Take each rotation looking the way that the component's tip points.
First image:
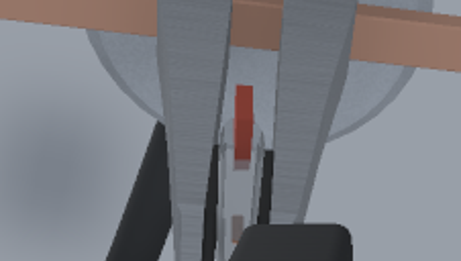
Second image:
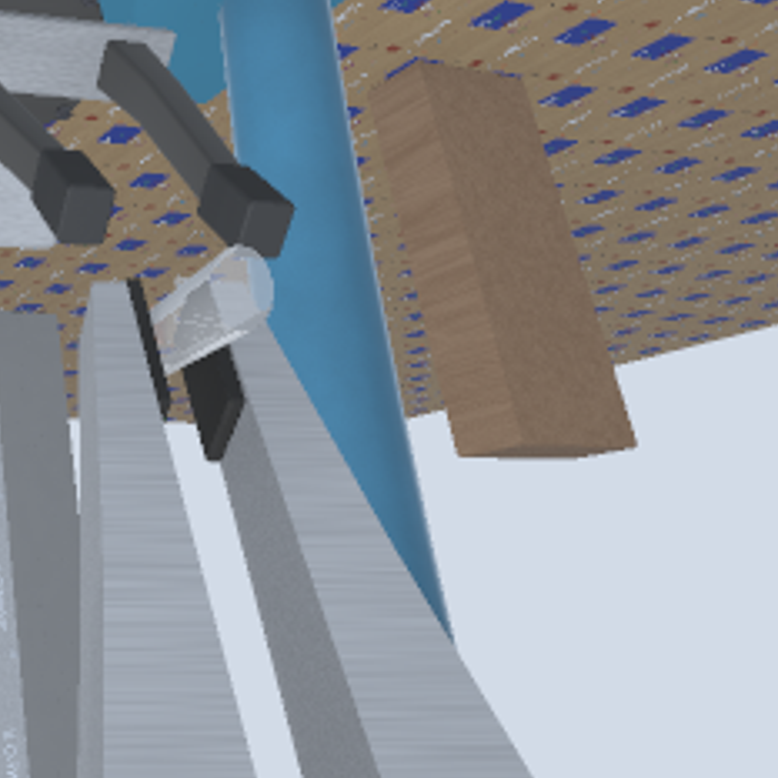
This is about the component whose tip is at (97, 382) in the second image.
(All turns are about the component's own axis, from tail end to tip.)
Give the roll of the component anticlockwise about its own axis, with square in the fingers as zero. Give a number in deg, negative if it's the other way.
-6
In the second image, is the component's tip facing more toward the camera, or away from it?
away
